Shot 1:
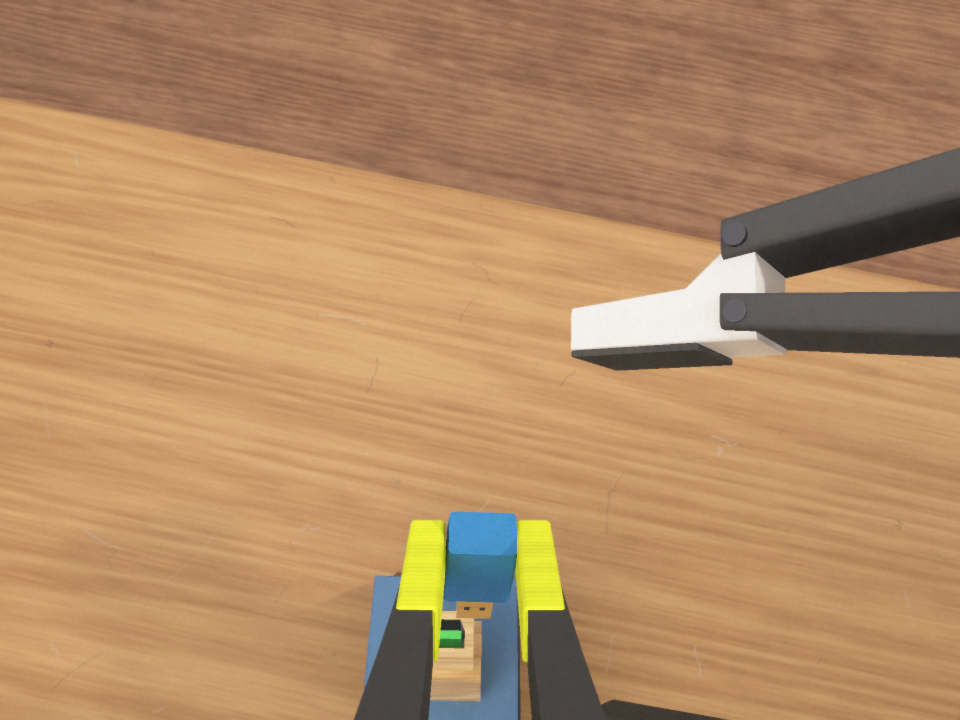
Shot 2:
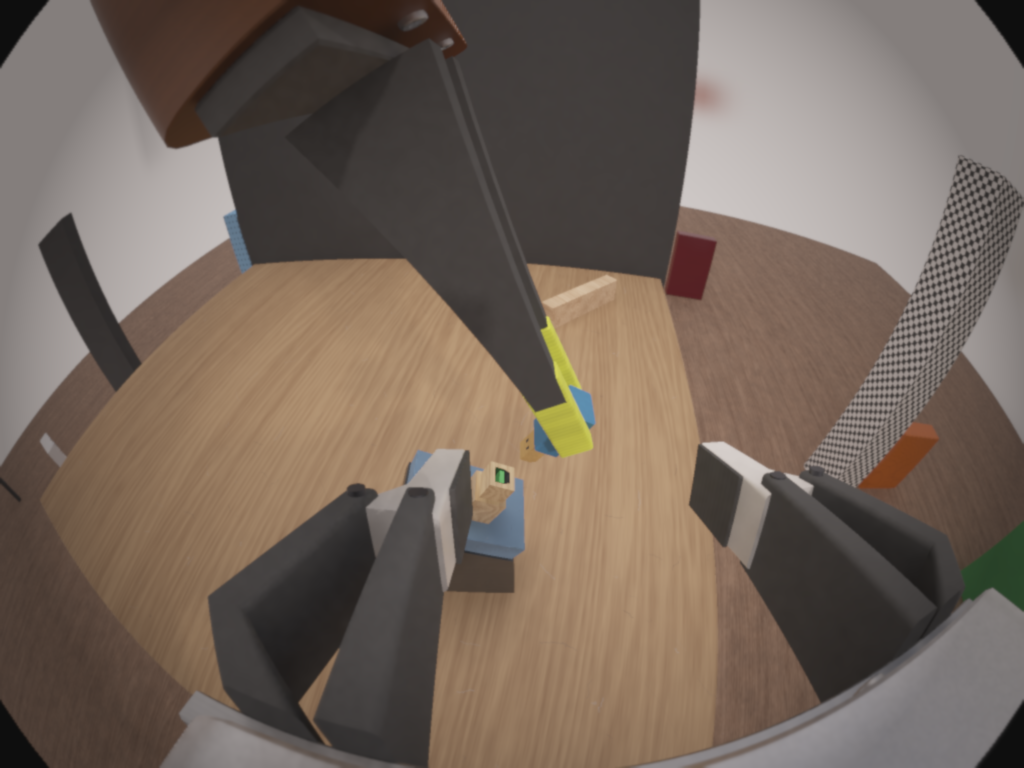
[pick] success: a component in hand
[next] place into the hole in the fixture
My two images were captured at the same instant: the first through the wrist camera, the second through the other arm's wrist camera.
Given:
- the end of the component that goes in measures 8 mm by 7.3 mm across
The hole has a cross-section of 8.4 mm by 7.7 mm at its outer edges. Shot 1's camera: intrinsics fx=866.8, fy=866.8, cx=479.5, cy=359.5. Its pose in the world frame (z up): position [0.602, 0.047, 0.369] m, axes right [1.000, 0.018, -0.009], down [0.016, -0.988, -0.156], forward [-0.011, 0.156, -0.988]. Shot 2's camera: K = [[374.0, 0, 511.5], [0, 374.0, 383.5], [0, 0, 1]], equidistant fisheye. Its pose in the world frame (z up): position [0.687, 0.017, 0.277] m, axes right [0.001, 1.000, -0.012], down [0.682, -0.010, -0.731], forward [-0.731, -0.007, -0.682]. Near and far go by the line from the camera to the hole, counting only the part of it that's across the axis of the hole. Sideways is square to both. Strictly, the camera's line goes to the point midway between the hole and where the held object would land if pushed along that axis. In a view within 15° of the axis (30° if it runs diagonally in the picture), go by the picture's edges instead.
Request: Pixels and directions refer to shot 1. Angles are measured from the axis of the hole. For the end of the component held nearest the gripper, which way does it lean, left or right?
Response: right

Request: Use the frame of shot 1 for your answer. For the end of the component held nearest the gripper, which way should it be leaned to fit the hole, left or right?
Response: left

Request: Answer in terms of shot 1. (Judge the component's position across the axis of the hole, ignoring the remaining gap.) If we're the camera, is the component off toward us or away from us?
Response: toward us

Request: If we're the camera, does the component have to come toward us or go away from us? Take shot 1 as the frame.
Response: away from us

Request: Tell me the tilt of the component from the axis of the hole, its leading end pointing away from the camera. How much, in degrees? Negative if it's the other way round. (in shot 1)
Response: -3

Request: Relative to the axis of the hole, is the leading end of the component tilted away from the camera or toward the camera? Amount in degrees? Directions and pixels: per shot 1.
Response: Toward, 3 degrees
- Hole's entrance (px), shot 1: [449, 633]
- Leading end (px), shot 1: [473, 603]
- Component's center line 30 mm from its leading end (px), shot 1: [481, 544]
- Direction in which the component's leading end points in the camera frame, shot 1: [-0.06, 0.63, 0.77]
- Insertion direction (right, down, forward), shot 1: [0.00, 0.59, 0.81]
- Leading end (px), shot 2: [527, 453]
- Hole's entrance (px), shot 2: [502, 476]
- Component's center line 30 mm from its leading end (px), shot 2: [573, 412]
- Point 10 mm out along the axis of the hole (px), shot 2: [512, 465]
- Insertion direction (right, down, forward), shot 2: [-0.45, 0.65, 0.61]
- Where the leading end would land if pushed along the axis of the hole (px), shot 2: [497, 486]
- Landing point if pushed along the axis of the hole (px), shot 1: [473, 643]

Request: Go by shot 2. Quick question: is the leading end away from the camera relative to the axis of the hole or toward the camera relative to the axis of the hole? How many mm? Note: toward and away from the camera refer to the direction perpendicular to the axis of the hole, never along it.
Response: Toward, 6.9 mm
